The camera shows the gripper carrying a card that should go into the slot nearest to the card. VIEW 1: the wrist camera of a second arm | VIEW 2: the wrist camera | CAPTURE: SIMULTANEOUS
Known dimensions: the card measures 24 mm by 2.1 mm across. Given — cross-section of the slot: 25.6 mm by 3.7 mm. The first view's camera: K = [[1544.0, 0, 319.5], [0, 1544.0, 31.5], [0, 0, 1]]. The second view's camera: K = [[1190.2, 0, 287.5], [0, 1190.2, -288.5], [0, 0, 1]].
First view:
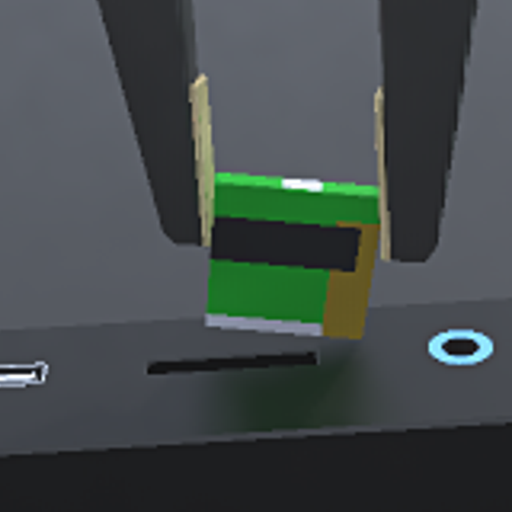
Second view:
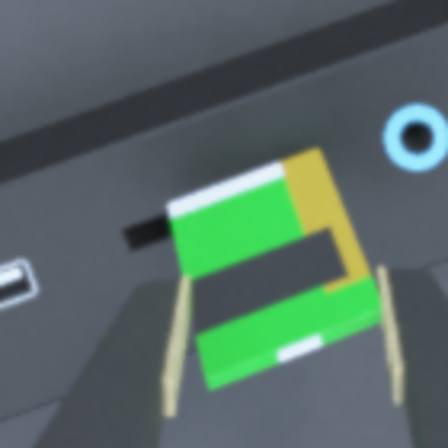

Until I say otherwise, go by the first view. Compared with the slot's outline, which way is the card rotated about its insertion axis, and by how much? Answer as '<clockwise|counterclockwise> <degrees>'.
clockwise 4
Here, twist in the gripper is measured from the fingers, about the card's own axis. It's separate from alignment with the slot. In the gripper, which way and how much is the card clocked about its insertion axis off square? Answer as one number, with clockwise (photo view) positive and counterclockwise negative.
-11°
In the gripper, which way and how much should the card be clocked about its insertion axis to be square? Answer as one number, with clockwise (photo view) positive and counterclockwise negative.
11°
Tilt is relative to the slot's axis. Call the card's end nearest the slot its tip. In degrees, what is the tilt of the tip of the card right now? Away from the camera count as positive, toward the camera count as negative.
+22°
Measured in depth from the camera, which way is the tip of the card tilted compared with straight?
Away from the camera
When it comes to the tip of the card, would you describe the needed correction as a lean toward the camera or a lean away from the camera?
Toward
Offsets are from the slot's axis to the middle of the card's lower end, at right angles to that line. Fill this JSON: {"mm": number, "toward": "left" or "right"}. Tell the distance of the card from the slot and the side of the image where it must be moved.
{"mm": 8.4, "toward": "left"}
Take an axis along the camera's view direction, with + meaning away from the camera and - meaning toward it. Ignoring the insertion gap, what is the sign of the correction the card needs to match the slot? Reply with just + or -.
-
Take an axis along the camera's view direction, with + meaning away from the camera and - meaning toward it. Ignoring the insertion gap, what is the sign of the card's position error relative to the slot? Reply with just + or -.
+
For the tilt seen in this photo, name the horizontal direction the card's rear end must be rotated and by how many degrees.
Left, 6°
